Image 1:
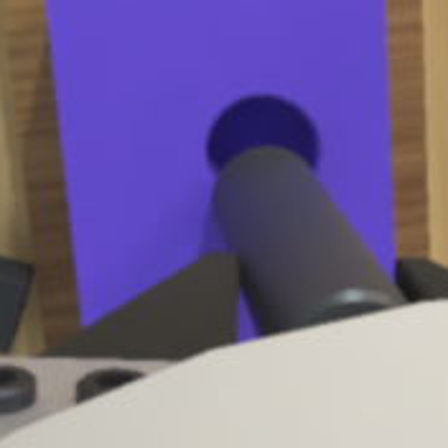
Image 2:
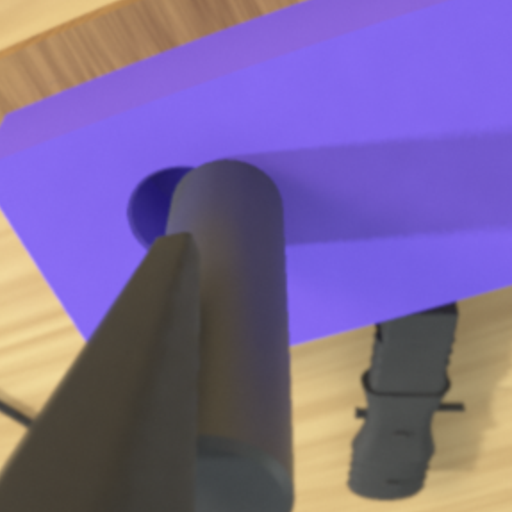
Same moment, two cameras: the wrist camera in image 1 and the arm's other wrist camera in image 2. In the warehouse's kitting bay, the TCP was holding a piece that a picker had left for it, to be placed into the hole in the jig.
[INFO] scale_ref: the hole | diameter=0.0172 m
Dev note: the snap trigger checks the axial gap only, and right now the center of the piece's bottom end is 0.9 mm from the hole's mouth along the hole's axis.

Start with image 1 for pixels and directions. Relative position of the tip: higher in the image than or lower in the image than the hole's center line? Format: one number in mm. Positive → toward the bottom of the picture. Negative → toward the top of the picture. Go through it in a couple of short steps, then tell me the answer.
Tip at (264, 197), hole at (262, 153)
Gap along the axis ≈ 0.9 mm
Pushed straight in, it lands at (264, 196)
Its miss has a component of 43.3 px toward the bottom of the picture
Scale that way ≈ 6.34 px/mm
Offset = 43.3 / 6.34 = 6.8 mm
Answer: 6.8
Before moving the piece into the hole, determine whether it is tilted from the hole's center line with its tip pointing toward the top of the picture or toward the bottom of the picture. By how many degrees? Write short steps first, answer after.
Tip at (264, 197)
30 mm back along its center line: (300, 266)
If it were straight, that would be at (280, 256)
The difference has a component of 10.9 px toward the bottom of the picture
At about 7.48 px/mm, that's 10.9 / 7.48 = 1.5 mm
Its tail end leans asin(1.5 / 30) = 3° that way, so its tip points toward the top of the picture
Answer: 3° up
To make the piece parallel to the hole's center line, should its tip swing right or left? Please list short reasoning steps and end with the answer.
Tip at (264, 197)
30 mm back along its center line: (300, 266)
If it were straight, that would be at (280, 256)
The difference has a component of 20.1 px right
At about 7.76 px/mm, that's 20.1 / 7.76 = 2.6 mm
Its tail end leans asin(2.6 / 30) = 5° that way, so its tip points left
Answer: right
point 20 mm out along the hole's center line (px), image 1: (271, 183)
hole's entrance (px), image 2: (186, 217)
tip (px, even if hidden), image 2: (227, 207)
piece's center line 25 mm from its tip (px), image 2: (221, 299)
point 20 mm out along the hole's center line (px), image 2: (173, 299)
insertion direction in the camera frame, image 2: [0.10, -0.60, 0.79]
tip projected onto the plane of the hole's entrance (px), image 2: (227, 204)
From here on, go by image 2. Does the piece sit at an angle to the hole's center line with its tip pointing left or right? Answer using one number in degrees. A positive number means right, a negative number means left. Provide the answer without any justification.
0
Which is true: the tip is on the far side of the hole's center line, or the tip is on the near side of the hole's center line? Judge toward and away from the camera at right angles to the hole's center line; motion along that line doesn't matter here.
near side
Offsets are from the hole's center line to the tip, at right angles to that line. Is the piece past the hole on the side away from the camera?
No
